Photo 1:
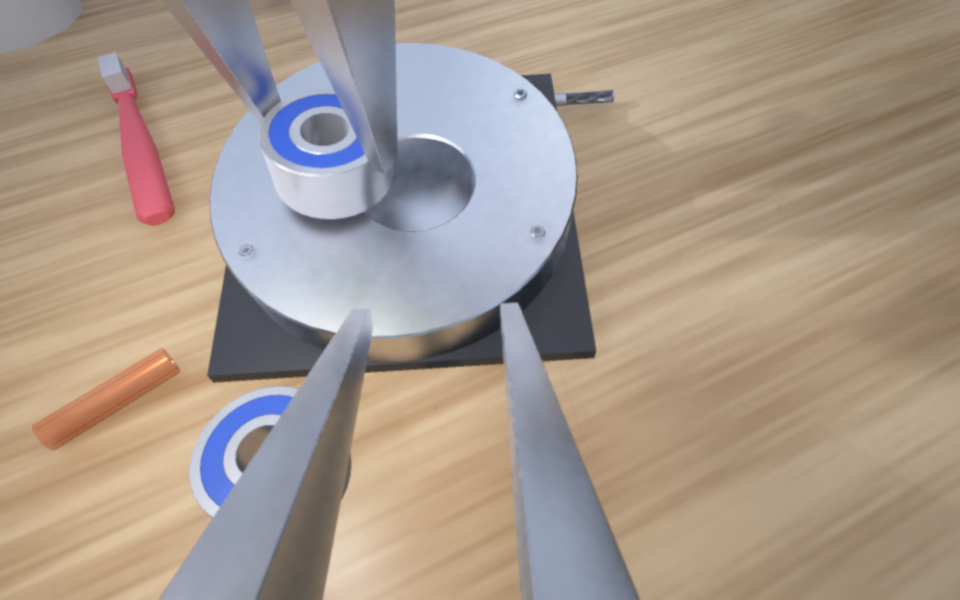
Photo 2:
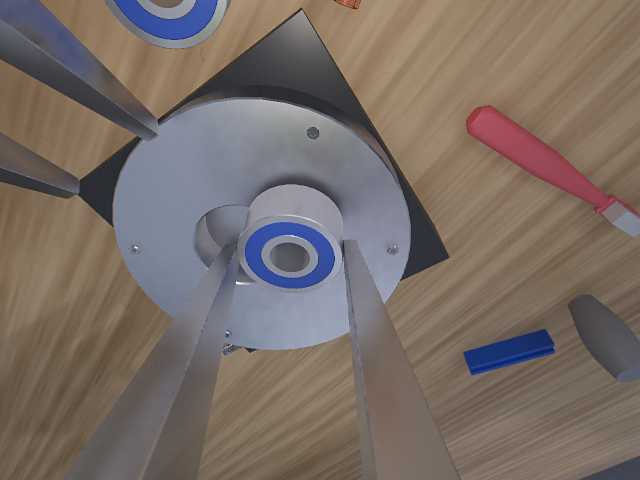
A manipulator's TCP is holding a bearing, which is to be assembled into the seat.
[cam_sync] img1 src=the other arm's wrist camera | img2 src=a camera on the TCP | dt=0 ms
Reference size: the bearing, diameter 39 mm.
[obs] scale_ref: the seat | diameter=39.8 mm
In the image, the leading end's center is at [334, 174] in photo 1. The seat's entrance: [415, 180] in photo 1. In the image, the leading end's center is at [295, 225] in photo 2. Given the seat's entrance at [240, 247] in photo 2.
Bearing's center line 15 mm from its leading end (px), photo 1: [326, 139]
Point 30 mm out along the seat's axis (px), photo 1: [401, 114]
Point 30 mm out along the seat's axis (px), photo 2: [224, 293]
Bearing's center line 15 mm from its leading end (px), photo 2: [291, 250]
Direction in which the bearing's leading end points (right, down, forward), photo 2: [0.05, -0.64, 0.77]
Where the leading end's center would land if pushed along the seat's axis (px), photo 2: [295, 222]
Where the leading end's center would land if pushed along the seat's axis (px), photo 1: [336, 179]

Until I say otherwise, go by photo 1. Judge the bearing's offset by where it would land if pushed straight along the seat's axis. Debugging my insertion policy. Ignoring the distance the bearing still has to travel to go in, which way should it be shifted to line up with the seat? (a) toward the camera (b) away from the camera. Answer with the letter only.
a

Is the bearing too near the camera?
No

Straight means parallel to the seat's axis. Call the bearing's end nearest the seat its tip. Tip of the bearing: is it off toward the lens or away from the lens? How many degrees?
Toward the lens, 4°

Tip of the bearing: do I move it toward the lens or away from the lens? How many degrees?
Away from the lens, 4°

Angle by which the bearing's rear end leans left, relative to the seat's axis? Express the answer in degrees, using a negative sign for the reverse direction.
-7
